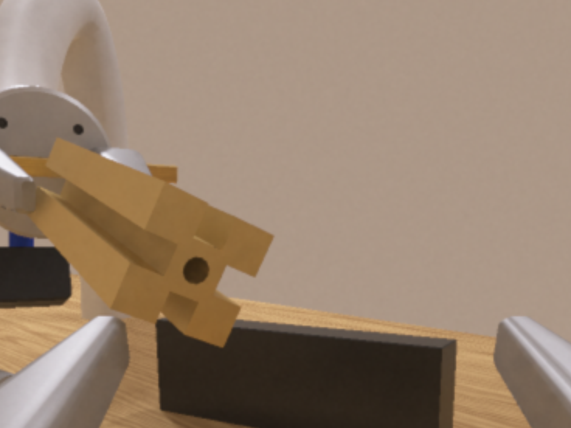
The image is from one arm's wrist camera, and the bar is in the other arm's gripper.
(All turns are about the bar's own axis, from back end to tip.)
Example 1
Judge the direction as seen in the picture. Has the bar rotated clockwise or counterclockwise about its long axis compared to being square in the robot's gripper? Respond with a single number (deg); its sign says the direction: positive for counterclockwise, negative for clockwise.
-22
